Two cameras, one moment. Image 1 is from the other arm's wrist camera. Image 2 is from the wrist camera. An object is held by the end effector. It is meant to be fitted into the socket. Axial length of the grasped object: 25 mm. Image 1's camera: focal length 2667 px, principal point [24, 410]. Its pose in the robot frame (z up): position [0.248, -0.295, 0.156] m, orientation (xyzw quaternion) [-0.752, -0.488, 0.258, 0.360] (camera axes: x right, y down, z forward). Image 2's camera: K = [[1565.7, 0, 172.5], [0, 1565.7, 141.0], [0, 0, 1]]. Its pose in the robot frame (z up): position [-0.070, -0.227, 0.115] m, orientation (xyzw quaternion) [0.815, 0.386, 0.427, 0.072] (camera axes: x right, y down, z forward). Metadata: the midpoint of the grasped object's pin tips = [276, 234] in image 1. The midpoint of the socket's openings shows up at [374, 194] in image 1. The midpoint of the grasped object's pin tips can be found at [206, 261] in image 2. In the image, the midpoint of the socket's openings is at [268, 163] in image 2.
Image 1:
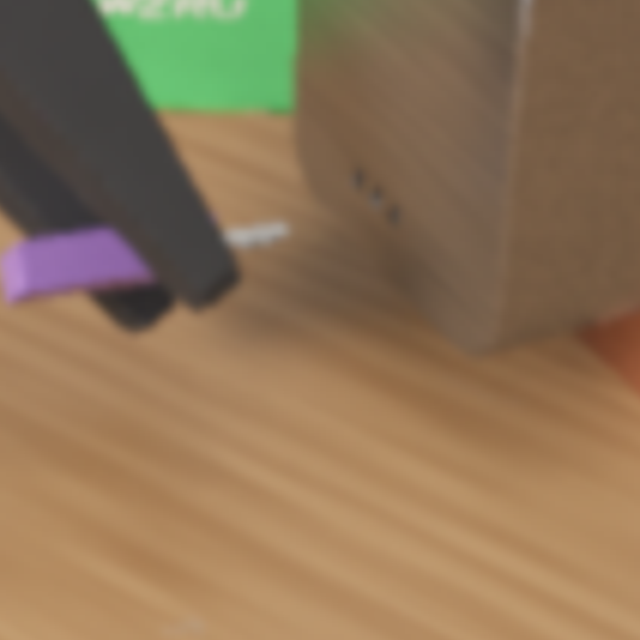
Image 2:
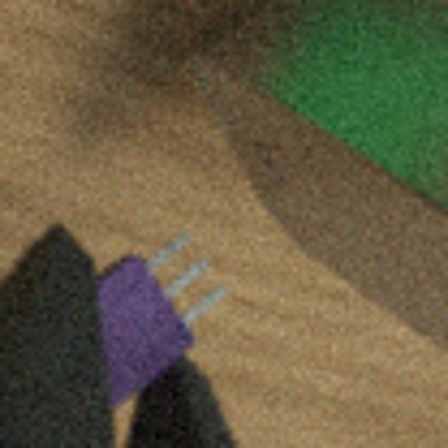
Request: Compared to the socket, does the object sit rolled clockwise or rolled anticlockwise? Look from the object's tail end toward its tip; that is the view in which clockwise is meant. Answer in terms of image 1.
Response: Anticlockwise
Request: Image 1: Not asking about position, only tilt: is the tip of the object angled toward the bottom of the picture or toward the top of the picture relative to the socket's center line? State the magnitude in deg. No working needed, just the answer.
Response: 7° down
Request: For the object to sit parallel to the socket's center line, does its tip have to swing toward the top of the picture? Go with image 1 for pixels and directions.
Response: Yes
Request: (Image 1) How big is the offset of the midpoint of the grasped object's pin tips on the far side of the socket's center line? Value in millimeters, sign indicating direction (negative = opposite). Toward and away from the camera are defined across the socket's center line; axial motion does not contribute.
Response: -3
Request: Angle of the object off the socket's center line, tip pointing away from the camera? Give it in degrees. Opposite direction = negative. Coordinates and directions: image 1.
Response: -10
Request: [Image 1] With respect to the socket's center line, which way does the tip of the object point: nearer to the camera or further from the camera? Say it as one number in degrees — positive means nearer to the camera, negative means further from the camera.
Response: 10
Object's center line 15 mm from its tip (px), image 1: [118, 258]
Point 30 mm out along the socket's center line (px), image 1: [87, 273]
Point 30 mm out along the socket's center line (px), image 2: [74, 363]
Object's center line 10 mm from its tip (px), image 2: [136, 317]
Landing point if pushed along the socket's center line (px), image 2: [282, 183]
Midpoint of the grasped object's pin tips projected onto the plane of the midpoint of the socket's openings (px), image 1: [391, 202]
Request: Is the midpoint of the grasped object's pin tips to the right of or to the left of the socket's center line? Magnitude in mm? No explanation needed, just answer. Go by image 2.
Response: 3 mm right
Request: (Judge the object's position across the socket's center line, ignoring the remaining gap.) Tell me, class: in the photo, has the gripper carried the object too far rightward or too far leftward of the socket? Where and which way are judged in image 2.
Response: It has carried it too far rightward.
